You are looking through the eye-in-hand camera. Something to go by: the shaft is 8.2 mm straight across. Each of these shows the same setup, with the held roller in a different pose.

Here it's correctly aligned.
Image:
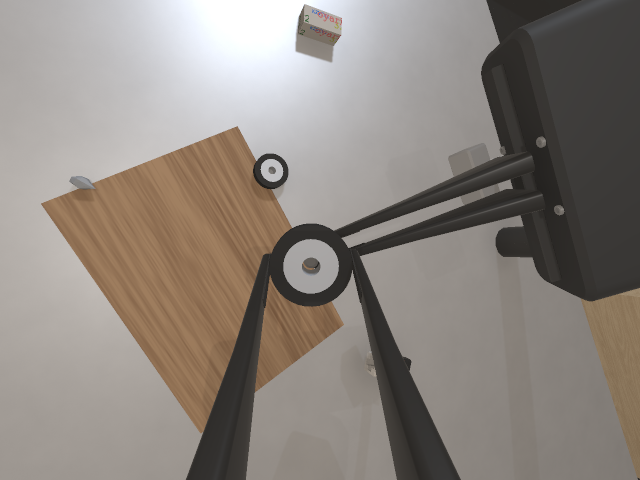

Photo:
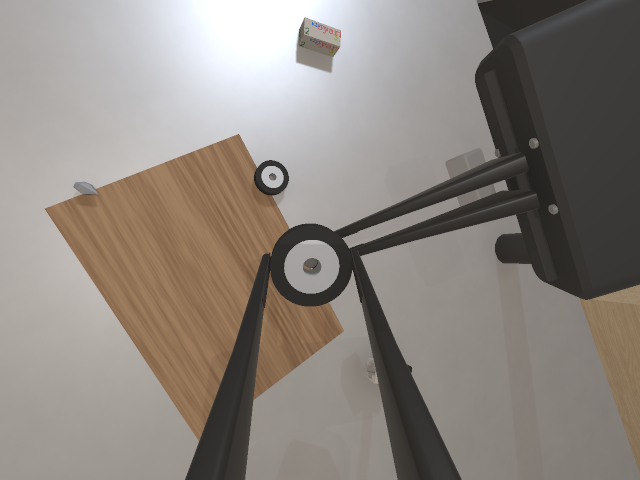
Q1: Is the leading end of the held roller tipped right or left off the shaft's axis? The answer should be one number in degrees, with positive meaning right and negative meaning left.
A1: -5.4
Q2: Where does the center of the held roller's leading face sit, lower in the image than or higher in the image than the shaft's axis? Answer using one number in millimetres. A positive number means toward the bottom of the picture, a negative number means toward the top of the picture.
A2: 0
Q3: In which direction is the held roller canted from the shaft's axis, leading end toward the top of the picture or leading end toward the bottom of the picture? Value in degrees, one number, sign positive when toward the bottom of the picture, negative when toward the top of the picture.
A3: -3.3
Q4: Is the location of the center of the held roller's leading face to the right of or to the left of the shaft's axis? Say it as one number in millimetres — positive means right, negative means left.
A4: 0
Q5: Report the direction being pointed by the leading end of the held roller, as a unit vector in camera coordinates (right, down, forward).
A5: [-0.13, -0.15, 0.98]
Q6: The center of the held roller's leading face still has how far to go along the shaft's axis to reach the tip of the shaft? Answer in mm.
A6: Hard to tell from nearly end-on: roughly 0 to 7 mm. A side view would settle it.

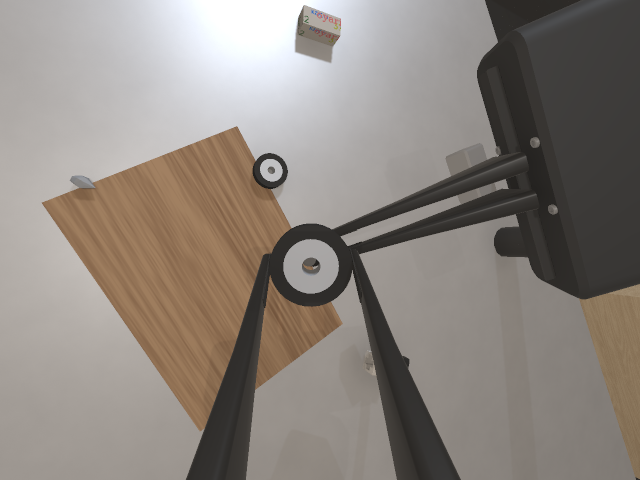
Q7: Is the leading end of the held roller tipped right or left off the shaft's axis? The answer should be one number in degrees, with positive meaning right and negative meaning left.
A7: 0.0
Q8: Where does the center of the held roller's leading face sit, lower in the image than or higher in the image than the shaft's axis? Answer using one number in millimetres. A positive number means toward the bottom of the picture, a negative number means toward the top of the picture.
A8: 0
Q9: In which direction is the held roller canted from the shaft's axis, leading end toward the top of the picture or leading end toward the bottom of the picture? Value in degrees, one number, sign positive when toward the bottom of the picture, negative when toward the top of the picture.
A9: 0.0
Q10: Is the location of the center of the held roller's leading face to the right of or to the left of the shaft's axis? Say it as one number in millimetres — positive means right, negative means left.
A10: +1
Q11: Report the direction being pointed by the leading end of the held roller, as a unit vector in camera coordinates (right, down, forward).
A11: [-0.04, -0.13, 0.99]
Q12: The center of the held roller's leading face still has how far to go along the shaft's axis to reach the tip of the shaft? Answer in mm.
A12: Hard to tell from nearly end-on: roughly 0 to 7 mm. A side view would settle it.

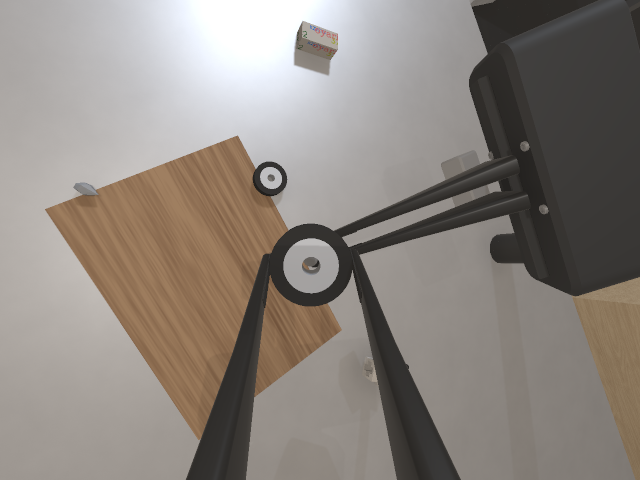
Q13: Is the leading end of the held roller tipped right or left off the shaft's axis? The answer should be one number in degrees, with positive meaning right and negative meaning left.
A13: 0.0
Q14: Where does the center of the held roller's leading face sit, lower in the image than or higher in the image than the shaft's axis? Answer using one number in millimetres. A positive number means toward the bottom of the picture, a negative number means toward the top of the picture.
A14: 0
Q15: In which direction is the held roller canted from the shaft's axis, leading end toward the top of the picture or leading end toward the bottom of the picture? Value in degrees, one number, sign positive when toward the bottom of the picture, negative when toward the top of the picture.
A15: 0.0
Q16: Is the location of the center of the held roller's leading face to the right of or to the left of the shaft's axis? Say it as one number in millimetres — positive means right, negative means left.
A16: 0
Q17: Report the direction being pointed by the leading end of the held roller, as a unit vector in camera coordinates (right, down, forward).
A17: [-0.05, -0.10, 0.99]
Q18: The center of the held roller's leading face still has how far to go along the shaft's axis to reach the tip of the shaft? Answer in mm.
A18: Hard to tell from nearly end-on: roughly 0 to 12 mm. A side view would settle it.

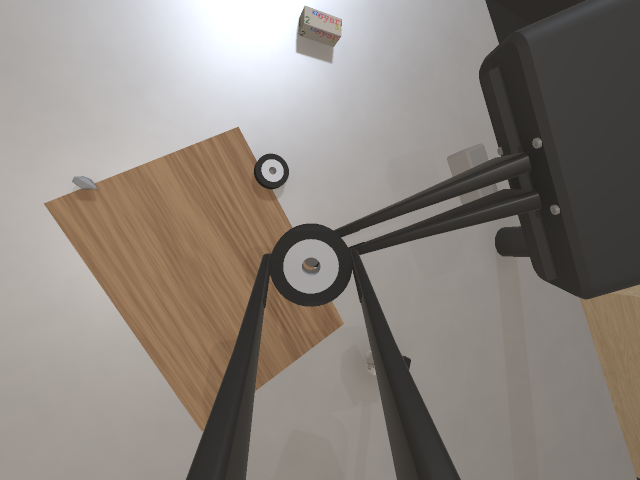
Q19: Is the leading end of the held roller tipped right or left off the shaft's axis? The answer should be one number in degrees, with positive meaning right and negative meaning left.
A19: 0.0
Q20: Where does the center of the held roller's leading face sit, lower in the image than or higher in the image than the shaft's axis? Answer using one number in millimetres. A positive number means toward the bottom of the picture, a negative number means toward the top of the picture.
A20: 0
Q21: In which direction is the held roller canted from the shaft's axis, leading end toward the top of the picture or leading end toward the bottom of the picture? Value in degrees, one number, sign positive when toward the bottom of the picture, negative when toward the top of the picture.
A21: 0.0
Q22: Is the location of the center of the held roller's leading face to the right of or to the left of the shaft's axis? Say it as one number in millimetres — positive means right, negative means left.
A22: 0
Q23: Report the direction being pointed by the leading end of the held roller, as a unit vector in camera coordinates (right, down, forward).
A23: [-0.04, -0.13, 0.99]
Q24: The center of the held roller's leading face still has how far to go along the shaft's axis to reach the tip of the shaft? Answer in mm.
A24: Hard to tell from nearly end-on: roughly 0 to 7 mm. A side view would settle it.

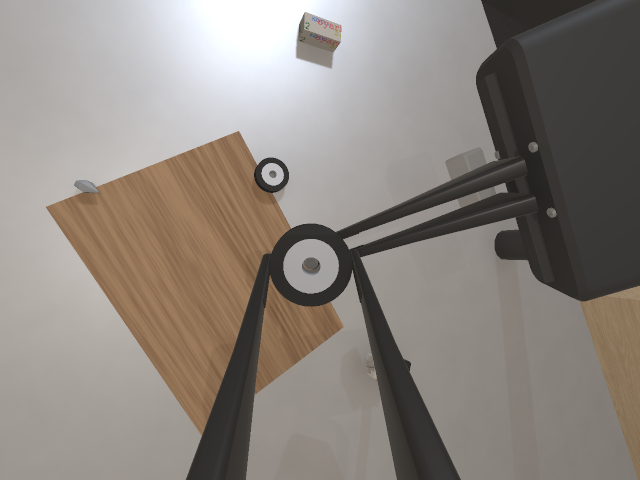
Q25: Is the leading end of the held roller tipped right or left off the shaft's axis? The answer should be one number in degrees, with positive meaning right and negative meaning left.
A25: 0.0
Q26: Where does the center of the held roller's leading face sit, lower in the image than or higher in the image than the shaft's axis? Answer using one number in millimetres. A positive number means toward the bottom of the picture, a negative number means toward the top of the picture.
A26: -2
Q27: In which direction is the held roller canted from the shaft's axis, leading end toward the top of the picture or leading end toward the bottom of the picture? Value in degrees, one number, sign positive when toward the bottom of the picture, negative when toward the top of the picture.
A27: 0.0
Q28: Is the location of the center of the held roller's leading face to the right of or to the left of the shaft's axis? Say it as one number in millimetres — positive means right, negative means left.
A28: 0
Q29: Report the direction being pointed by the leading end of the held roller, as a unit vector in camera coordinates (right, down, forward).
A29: [-0.04, -0.12, 0.99]
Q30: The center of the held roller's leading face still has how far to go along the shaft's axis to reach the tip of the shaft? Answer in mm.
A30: Hard to tell from nearly end-on: roughly 0 to 9 mm. A side view would settle it.

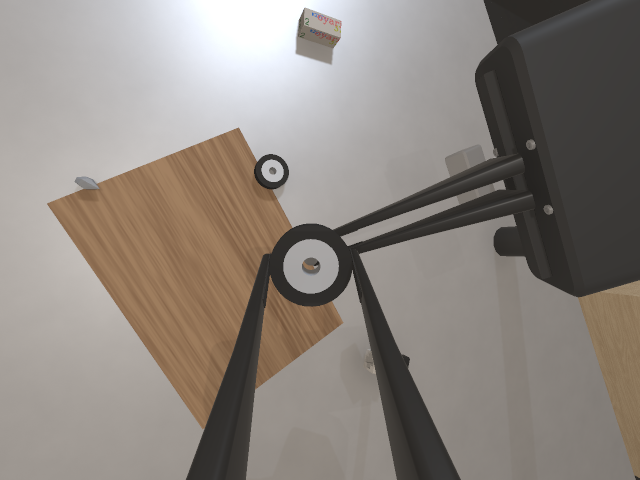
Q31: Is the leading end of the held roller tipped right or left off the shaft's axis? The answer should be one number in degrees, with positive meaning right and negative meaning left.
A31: 0.0
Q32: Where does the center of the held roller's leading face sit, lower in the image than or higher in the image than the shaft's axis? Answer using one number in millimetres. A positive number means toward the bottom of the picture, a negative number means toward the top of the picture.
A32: 0
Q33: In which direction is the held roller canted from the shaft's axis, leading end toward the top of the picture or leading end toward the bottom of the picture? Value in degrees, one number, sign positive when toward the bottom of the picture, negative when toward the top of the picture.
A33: 0.0
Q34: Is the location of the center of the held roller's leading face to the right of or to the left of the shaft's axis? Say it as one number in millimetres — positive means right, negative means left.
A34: 0
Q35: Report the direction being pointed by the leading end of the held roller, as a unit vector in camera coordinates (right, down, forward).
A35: [-0.04, -0.13, 0.99]
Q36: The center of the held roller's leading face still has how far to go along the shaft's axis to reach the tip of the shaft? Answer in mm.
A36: Hard to tell from nearly end-on: roughly 0 to 11 mm. A side view would settle it.

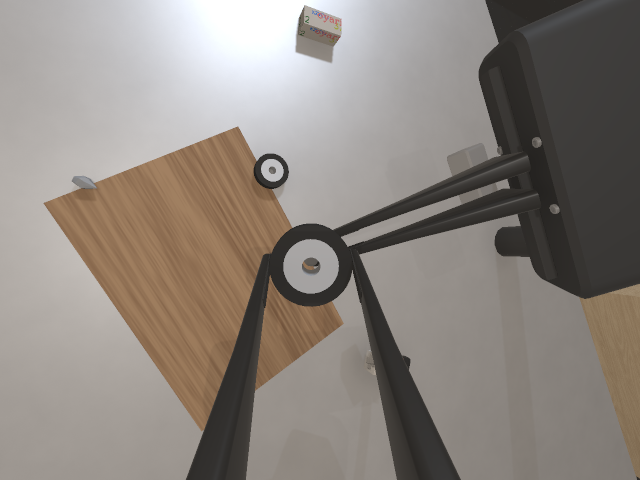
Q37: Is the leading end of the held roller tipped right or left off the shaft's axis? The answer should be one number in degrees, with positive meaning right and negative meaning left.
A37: 0.0
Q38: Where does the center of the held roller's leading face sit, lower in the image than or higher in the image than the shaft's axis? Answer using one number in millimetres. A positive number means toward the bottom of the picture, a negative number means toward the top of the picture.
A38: 0
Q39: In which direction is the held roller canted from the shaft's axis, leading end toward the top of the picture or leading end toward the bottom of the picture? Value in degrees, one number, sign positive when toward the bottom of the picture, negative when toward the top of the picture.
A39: 0.0
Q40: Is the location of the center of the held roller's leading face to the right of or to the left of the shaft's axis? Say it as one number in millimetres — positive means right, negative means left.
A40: 0
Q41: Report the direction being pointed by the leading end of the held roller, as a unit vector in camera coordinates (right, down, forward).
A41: [-0.04, -0.13, 0.99]
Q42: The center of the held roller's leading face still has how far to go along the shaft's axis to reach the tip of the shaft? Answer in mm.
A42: Hard to tell from nearly end-on: roughly 0 to 7 mm. A side view would settle it.
